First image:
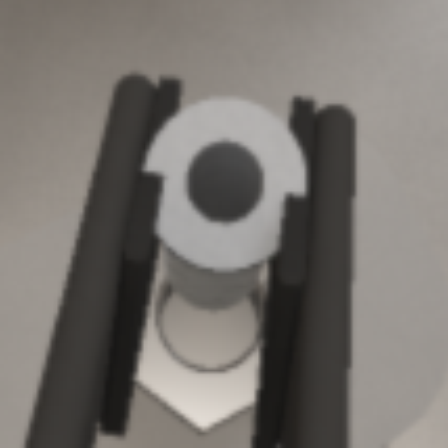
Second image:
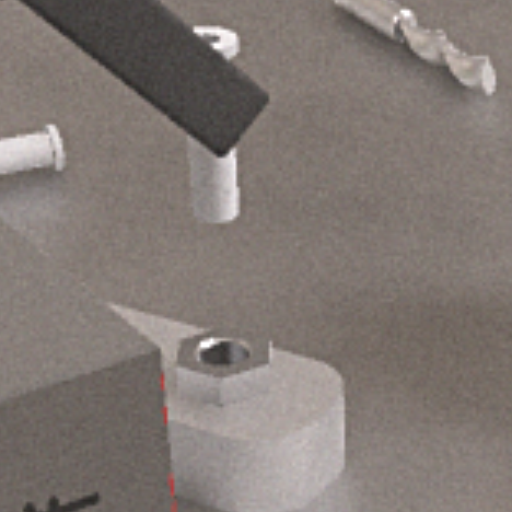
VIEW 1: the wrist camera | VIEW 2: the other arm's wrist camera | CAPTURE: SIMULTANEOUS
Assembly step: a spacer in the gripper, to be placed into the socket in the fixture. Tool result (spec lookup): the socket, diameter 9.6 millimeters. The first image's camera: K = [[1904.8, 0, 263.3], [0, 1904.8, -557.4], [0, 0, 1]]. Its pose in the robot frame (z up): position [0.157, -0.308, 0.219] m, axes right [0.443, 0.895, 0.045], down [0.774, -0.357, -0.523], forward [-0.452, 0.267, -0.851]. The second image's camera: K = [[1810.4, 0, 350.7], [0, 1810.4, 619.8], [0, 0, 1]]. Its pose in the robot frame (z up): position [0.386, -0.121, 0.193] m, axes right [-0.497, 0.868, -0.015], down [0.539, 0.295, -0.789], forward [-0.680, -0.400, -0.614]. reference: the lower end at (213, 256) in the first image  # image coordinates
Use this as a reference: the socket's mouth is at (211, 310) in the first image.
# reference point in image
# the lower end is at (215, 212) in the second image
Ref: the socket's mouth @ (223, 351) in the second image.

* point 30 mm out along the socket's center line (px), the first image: (219, 260)
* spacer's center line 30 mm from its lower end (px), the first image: (224, 186)
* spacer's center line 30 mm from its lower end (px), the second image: (205, 49)
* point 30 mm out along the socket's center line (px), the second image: (213, 204)
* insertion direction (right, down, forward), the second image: [0.02, 0.79, 0.61]
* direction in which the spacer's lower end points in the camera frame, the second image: [0.01, 0.79, 0.61]
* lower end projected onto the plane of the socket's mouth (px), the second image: (224, 350)
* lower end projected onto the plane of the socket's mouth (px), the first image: (206, 304)
